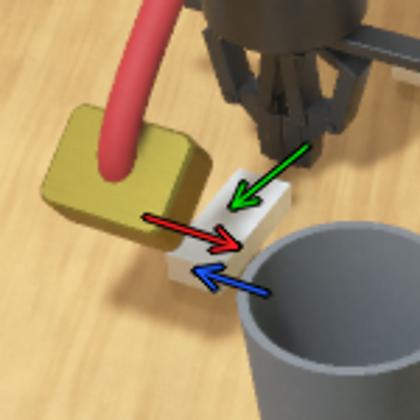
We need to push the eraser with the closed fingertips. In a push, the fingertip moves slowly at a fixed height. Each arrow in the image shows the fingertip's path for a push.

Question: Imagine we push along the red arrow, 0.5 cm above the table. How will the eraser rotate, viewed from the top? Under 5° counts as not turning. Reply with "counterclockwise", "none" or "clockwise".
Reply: counterclockwise
